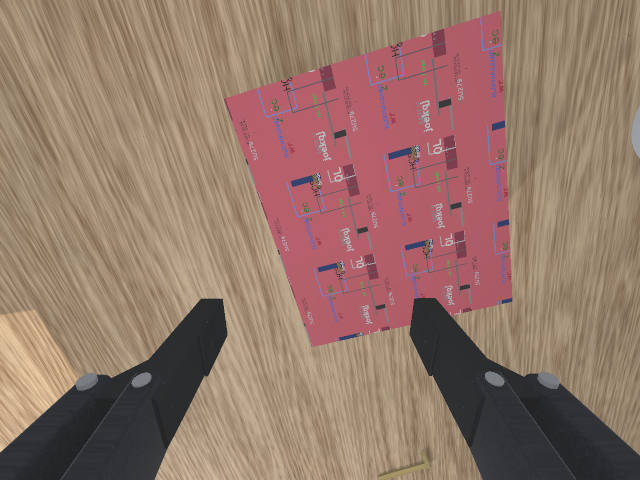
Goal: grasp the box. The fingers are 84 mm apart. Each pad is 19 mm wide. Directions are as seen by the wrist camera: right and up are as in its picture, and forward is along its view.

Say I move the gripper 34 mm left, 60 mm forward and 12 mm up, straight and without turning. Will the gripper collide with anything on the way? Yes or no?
No

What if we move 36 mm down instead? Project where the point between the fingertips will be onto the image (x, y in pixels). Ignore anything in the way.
(318, 397)

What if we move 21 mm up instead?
(318, 269)

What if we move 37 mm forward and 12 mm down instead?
(318, 318)
